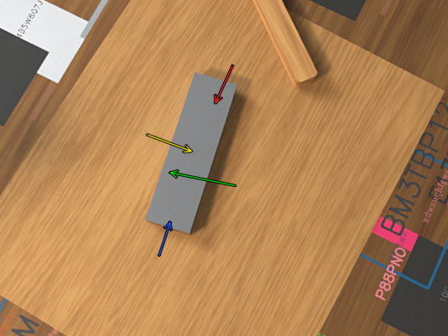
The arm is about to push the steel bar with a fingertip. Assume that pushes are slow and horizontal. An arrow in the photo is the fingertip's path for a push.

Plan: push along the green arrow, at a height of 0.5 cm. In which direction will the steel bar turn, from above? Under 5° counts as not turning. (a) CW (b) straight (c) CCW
a
